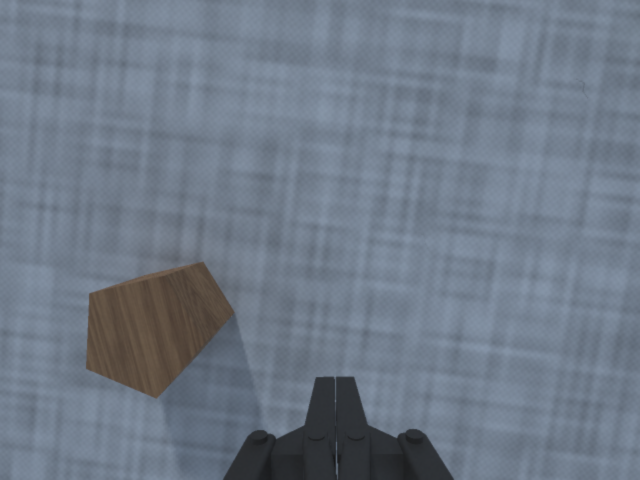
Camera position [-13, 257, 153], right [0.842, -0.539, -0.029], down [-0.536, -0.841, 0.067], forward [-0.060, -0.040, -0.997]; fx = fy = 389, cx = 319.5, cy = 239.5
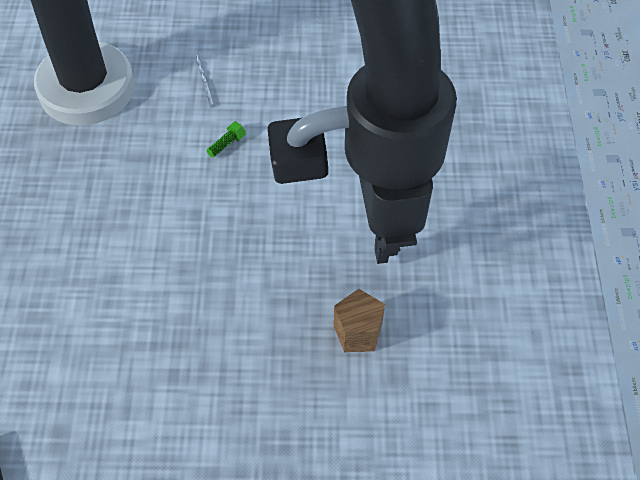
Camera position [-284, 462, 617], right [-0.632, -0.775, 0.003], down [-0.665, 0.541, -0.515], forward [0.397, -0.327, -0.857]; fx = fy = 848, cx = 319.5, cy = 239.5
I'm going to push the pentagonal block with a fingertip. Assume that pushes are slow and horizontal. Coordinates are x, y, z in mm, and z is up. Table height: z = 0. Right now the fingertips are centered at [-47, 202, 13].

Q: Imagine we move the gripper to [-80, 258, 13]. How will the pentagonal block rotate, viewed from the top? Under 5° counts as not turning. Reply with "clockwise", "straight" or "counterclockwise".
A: counterclockwise
